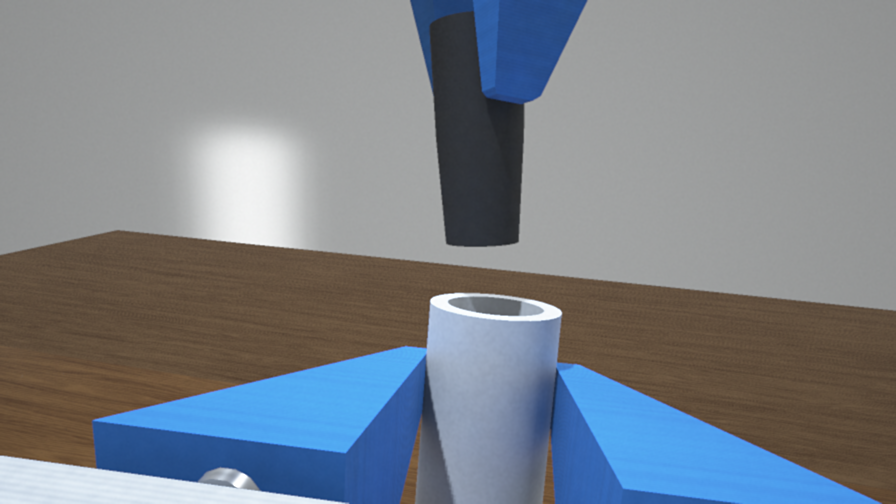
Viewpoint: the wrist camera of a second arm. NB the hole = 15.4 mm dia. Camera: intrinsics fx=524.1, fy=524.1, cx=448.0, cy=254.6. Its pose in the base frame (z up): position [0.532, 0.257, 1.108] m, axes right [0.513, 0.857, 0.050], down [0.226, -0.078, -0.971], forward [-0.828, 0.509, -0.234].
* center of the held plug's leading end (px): (482,242)
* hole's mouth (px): (495,305)
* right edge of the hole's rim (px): (544,310)
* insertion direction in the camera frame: [-0.08, 0.99, 0.10]
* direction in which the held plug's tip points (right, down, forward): [0.03, 0.99, 0.14]
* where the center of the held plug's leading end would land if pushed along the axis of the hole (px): (477,296)
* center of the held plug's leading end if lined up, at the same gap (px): (500,246)
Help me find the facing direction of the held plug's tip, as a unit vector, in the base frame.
[0.12, 0.02, -0.99]
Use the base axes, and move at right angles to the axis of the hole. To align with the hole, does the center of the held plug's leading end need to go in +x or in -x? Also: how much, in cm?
+x, 0.7 cm
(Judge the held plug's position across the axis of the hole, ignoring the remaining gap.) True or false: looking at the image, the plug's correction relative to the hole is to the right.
True
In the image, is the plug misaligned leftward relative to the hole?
Yes
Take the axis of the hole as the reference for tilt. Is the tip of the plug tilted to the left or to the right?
The tip is tilted to the right.
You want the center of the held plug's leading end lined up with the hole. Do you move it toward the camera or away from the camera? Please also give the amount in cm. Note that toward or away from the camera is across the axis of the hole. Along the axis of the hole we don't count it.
toward, 0.7 cm
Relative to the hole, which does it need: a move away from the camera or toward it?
toward
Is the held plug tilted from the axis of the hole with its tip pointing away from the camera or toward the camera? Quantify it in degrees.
away, 3°
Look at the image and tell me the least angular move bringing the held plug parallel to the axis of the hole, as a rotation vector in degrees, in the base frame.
[-7, 1, -1]
